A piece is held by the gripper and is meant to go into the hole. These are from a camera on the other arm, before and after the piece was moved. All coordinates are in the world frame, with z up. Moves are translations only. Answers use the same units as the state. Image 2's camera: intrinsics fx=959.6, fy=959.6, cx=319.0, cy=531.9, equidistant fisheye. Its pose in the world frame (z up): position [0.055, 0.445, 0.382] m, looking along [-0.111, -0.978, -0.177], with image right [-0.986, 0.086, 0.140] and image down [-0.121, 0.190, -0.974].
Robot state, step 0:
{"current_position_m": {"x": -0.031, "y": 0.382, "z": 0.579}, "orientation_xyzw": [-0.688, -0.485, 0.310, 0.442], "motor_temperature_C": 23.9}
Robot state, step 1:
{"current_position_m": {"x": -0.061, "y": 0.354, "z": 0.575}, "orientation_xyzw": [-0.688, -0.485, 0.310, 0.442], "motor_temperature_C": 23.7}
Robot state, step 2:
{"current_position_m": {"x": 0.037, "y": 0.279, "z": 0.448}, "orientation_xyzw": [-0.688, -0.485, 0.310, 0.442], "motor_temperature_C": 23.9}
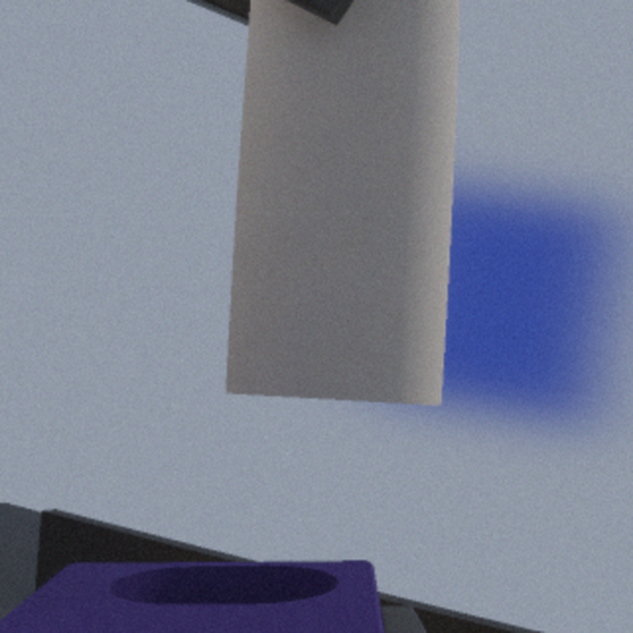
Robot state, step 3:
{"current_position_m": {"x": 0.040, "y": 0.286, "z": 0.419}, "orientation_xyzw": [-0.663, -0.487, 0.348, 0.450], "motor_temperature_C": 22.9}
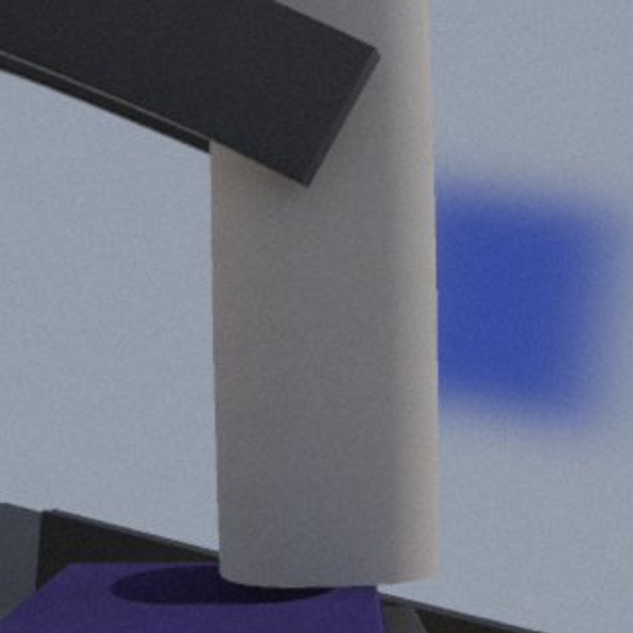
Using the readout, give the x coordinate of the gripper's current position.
0.040 m

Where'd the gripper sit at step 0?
{"x": -0.031, "y": 0.382, "z": 0.579}
